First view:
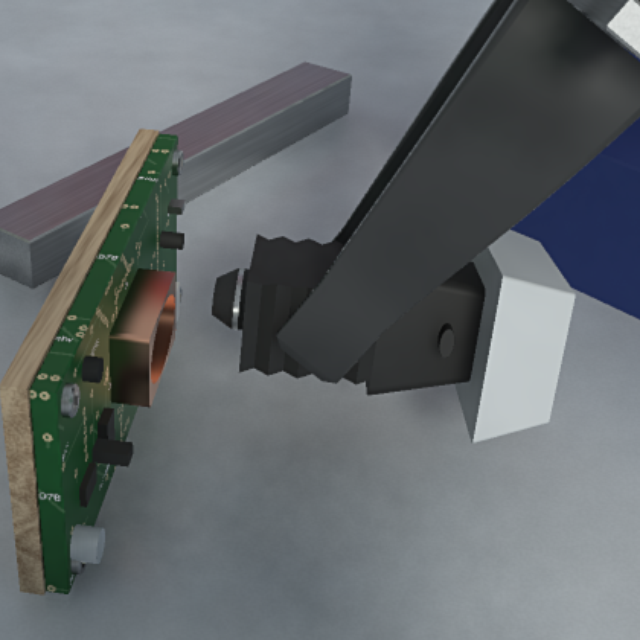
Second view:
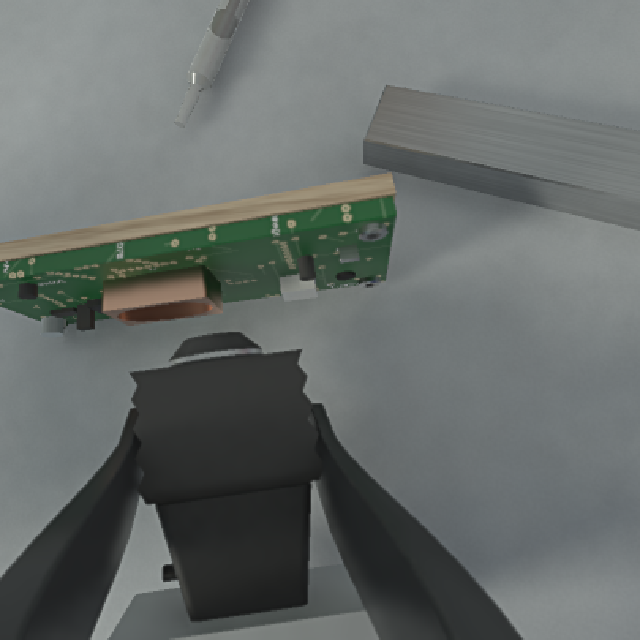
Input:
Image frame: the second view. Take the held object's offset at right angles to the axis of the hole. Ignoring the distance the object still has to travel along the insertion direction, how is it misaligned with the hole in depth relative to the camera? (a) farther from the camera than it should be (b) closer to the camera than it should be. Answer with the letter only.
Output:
b
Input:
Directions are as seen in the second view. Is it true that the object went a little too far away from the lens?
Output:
No
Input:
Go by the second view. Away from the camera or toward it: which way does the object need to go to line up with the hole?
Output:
away
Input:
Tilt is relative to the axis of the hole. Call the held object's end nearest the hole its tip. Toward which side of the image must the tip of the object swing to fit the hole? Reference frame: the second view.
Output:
Right
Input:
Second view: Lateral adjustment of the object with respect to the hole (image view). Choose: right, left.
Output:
Left
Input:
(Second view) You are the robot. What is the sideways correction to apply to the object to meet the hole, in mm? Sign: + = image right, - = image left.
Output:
-13.2 mm
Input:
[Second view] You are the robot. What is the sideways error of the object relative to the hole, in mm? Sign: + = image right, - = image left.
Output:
+13.2 mm
